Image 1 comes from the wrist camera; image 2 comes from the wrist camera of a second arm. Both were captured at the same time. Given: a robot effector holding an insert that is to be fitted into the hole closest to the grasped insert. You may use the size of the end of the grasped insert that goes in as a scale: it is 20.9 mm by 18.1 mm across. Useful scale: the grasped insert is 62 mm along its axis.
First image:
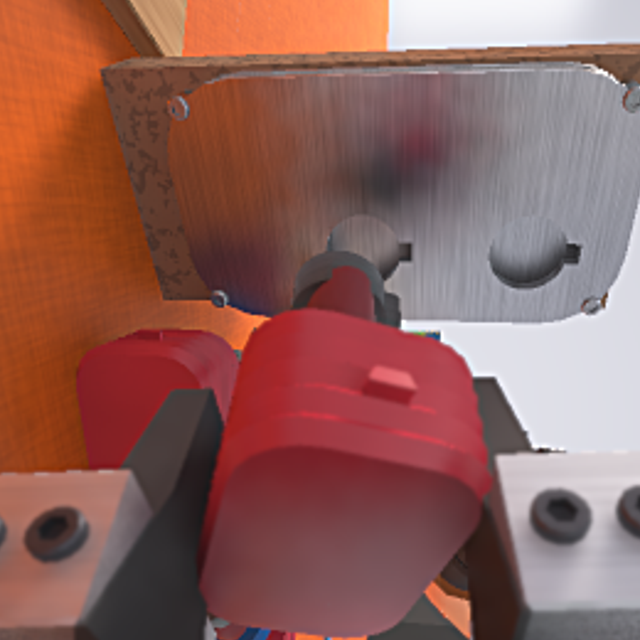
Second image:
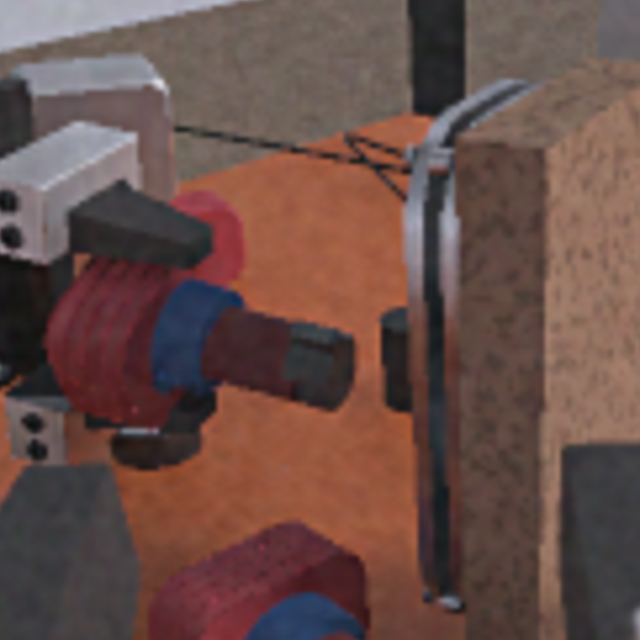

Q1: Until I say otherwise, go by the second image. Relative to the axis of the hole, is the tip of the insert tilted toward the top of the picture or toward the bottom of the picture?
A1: down

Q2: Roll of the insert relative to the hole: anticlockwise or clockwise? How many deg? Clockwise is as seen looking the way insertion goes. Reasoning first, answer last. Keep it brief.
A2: Across its tip, its midline runs from (328, 401) to (357, 346)
Matched to the hole, that would run from (327, 390) to (357, 357)
So it's rolled about 21° clockwise
So: clockwise, 21°

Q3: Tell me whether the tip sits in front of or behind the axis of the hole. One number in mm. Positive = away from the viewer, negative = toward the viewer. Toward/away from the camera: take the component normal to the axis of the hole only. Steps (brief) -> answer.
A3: The second image: tip at (342, 373), hole at (456, 409)
The first image: tip at (339, 288), hole at (363, 252)
Let g be the gap along the axis, d the offset away from the second image's camera, and s the offset downward in the second image
s ≈ -2.3 mm
In the second image it looks 26.5 mm out along the axis: 0.91 g - 0.41 d = 26.5
In the first image it looks -2.3 mm across the axis (right is positive): -0.77 d - 0.64 s = -2.3
Solving: g = 31.3 mm, d = 4.9 mm
So: 4.9

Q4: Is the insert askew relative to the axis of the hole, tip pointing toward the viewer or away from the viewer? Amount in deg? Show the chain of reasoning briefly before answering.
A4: Tip at (342, 373)
50 mm back along its center line: (146, 323)
If it were straight, that would be at (165, 335)
The difference has a component of 23.8 px toward the viewer
At about 2.66 px/mm, that's 23.8 / 2.66 = 8.9 mm
Its back end leans asin(8.9 / 50) = 10° that way, so its tip points away from the viewer
So: away, 10°
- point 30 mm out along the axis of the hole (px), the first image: (344, 310)
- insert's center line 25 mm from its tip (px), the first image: (335, 371)
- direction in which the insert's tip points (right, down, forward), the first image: [-0.01, -0.72, 0.70]
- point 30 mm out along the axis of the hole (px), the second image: (335, 382)
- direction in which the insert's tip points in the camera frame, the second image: [0.93, 0.27, -0.25]
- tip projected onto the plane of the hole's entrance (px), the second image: (468, 400)
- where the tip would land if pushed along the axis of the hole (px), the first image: (360, 231)
